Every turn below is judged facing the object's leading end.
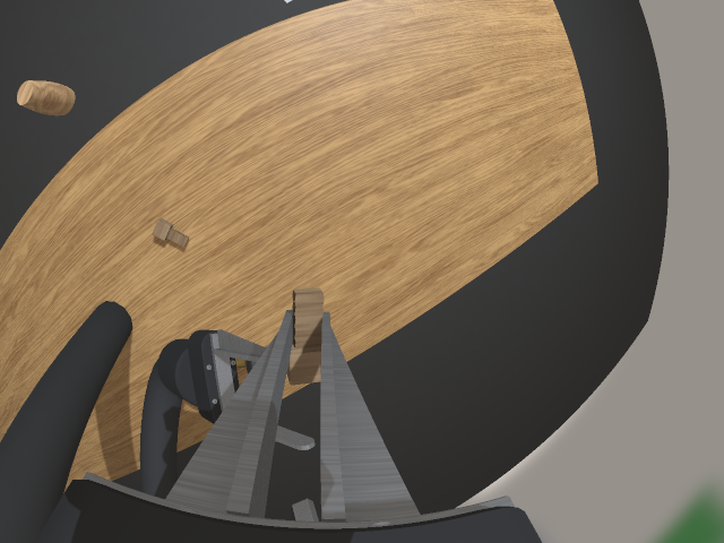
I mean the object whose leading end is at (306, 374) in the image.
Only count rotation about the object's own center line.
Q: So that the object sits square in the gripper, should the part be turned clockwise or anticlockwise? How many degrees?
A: 15° anticlockwise
